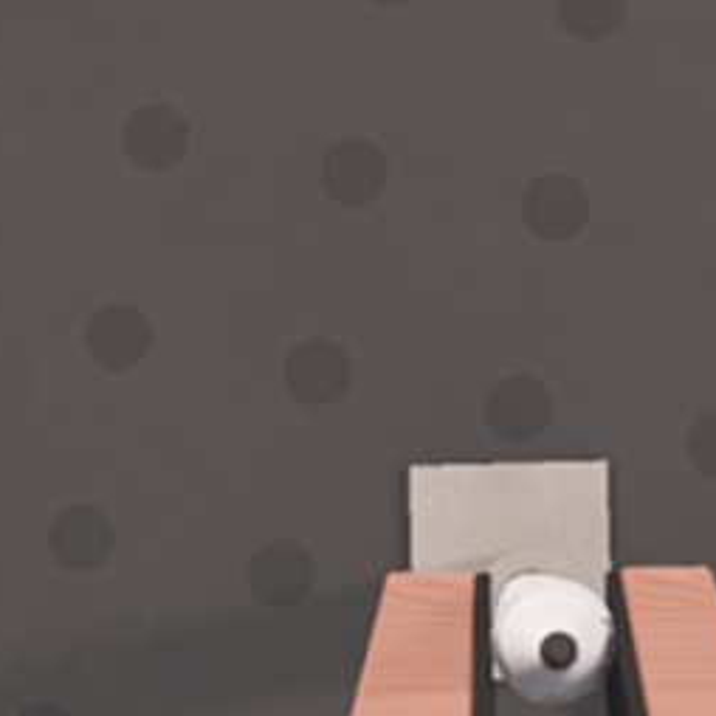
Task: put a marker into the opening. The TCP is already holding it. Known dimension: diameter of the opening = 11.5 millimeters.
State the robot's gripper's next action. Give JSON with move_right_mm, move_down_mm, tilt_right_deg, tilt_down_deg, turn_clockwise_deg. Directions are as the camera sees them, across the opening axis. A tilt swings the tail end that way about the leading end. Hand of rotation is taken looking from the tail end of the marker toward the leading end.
{"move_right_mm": 0.0, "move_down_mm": 0.0, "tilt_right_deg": 0, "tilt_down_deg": 1, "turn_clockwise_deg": 0}

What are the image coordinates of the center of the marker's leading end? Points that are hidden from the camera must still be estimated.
(533, 609)

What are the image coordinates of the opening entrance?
(532, 607)

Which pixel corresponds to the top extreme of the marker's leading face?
(533, 579)

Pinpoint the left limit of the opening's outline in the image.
(495, 607)

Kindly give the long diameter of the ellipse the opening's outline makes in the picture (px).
74 px

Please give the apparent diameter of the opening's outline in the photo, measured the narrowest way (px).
73 px

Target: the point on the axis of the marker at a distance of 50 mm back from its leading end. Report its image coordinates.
(540, 620)

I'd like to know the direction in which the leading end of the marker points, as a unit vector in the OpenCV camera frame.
[0.03, 0.03, 1.00]

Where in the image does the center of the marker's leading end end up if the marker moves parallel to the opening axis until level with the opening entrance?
(532, 607)

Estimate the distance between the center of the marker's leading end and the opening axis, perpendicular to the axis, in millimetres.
0.0 mm
